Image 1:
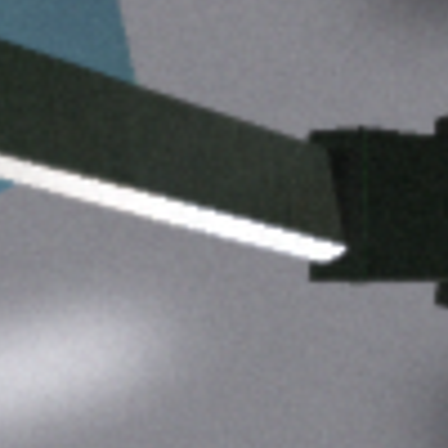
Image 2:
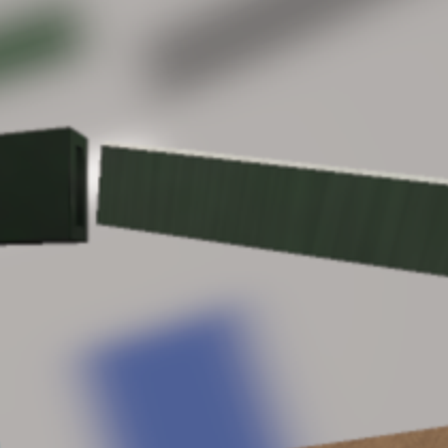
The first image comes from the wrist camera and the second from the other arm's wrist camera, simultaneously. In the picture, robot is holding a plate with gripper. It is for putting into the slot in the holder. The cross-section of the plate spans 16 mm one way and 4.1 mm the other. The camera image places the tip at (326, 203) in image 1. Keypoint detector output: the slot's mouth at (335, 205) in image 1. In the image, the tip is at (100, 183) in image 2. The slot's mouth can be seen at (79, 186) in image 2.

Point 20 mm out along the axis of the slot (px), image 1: (246, 200)
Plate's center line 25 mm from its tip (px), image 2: (228, 199)
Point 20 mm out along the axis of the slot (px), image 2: (176, 180)
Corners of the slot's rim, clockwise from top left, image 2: (75, 144), (83, 148), (84, 227), (76, 225)
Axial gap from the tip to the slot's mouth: 5.4 mm
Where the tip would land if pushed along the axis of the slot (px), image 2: (75, 184)
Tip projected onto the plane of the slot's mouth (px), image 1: (348, 205)
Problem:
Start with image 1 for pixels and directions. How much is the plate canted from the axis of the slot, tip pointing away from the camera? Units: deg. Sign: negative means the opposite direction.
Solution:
-7
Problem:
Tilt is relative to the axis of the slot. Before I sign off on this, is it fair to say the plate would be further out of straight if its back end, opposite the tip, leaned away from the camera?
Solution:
Yes
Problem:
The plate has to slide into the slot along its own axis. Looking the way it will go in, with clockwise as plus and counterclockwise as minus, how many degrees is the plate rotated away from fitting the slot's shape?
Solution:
-21°
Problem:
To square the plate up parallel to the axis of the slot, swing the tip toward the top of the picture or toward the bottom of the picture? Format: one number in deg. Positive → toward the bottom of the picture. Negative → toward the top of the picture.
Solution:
-9
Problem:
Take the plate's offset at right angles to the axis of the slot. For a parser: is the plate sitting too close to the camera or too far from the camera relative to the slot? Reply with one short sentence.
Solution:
It is too close to the camera.
